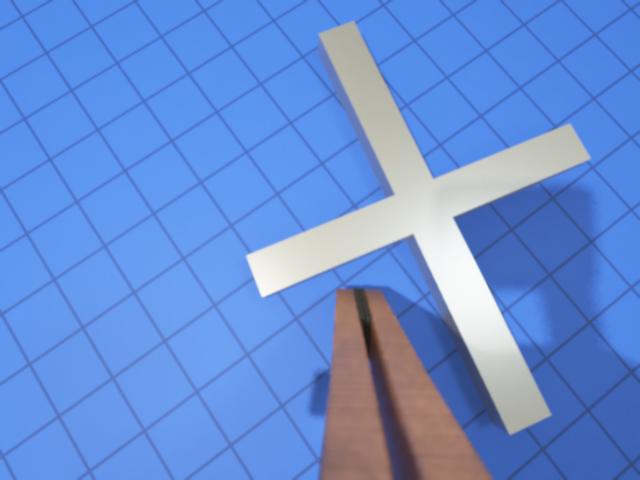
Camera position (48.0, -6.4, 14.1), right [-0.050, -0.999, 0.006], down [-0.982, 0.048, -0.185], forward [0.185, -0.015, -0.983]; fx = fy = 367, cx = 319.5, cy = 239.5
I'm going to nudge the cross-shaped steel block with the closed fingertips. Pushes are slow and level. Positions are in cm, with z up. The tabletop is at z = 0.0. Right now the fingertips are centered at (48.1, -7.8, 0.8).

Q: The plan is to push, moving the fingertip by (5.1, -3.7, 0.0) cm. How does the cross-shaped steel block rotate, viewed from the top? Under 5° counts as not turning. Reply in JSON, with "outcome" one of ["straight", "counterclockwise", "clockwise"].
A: {"outcome": "straight"}

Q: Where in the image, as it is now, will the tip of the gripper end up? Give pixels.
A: (445, 167)

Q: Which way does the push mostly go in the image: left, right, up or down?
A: up

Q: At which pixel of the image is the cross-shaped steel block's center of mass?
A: (419, 210)

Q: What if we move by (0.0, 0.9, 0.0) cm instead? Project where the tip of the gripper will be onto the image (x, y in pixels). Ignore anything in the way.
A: (330, 307)
